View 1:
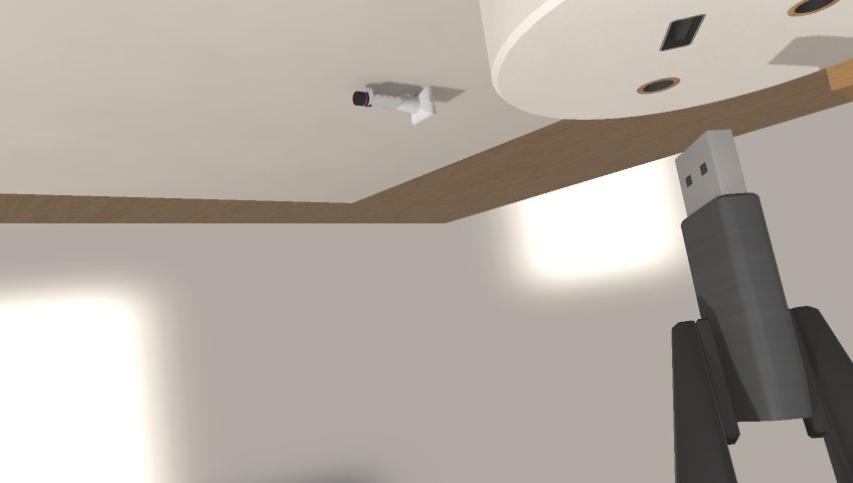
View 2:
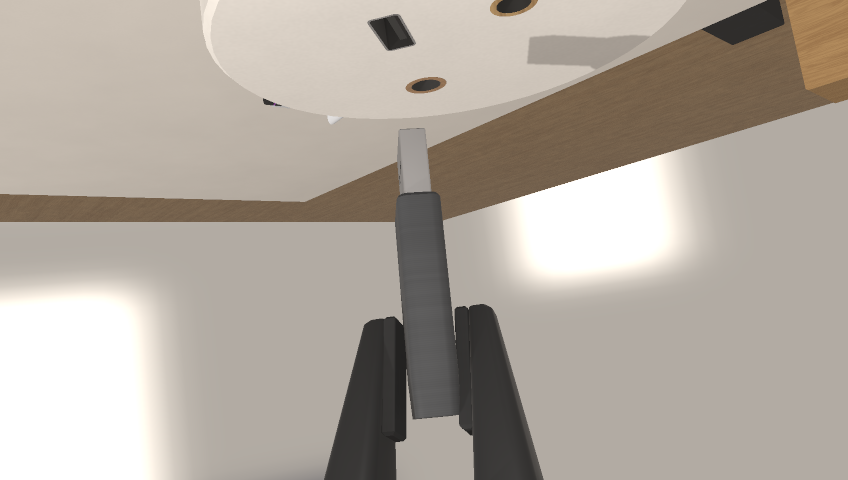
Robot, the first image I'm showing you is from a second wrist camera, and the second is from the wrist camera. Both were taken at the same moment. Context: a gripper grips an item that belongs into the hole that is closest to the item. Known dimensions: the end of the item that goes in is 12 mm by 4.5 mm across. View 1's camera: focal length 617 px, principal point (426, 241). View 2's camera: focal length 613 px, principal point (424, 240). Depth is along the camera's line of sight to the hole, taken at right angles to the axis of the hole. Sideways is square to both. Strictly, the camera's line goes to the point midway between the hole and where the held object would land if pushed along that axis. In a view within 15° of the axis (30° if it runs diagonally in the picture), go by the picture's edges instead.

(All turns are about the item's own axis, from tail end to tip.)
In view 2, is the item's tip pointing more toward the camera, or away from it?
away
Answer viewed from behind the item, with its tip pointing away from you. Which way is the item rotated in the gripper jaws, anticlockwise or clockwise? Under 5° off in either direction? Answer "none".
clockwise
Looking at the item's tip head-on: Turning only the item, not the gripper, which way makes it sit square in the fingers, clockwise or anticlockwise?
clockwise
